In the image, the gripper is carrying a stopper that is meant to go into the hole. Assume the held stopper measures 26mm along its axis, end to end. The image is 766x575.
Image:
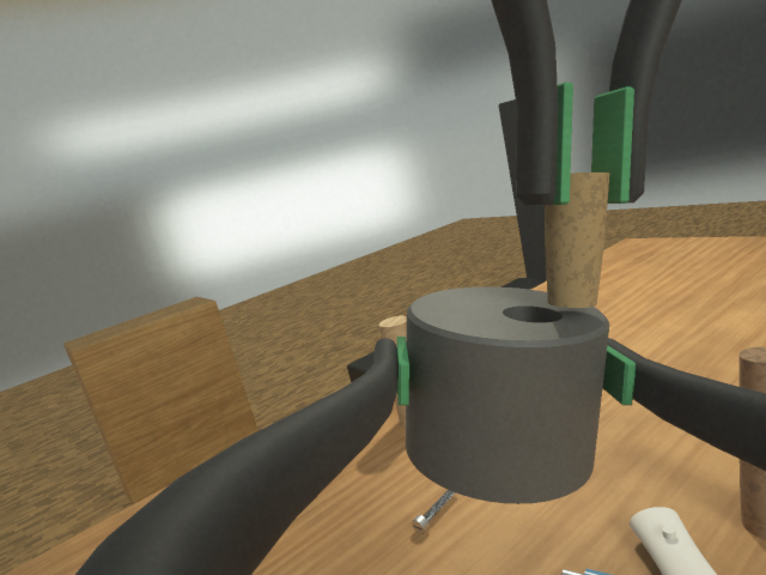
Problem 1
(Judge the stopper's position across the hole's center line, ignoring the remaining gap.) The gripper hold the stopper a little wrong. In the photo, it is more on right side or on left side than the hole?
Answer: Right side
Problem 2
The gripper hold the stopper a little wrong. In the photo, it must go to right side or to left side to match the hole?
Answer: Left side
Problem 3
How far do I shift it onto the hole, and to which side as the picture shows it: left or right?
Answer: 7.8 mm to the left
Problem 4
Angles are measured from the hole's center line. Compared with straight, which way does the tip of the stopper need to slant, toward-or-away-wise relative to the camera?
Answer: Away from the camera
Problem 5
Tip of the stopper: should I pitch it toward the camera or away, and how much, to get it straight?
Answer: Away, 5°
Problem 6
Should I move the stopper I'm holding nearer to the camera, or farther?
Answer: I should move it nearer.
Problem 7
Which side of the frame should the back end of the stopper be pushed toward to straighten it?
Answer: Right
